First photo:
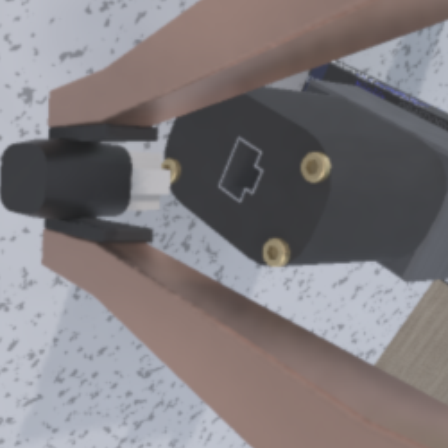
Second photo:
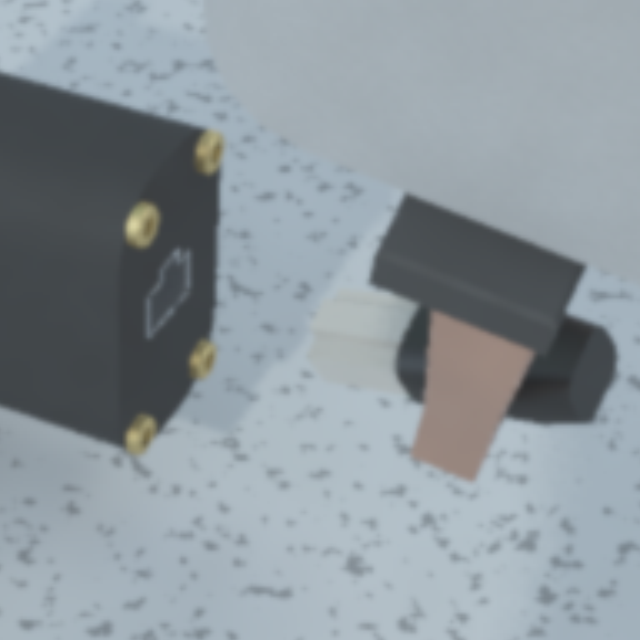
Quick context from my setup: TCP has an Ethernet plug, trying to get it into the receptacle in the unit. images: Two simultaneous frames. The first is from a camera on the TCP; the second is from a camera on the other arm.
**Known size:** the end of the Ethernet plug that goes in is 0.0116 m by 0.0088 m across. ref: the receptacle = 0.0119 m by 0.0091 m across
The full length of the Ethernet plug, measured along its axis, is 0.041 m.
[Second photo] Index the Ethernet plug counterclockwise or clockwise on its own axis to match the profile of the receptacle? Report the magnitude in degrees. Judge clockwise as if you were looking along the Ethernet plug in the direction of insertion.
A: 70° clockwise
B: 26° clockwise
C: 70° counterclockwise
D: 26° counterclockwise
B
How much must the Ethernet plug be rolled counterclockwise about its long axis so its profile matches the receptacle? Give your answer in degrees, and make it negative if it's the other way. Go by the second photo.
-26
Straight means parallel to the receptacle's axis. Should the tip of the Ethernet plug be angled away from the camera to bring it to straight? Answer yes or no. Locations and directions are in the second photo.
no
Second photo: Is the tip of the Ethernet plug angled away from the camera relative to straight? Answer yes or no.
yes
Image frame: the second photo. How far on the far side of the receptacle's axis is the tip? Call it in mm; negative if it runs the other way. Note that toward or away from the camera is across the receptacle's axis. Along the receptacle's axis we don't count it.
5.0
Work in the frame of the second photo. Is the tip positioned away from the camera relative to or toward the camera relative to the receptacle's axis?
Away
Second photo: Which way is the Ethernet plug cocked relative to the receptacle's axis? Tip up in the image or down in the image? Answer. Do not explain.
Down
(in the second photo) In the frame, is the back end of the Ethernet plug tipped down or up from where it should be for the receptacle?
up
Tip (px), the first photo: (147, 180)
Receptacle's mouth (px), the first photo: (239, 169)
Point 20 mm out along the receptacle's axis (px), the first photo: (173, 166)
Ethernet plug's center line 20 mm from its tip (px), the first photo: (92, 179)
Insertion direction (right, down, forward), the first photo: [0.82, 0.02, 0.57]
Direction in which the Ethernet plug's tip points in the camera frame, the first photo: [0.61, 0.01, 0.79]
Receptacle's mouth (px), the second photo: (169, 293)
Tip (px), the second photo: (330, 334)
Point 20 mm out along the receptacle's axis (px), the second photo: (296, 333)
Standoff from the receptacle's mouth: 23.3 mm
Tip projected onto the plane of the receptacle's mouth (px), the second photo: (183, 289)
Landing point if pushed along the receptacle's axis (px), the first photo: (225, 183)
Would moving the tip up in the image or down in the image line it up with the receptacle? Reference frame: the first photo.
Up
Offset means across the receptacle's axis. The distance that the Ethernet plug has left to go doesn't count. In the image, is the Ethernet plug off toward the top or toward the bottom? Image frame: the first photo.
Bottom
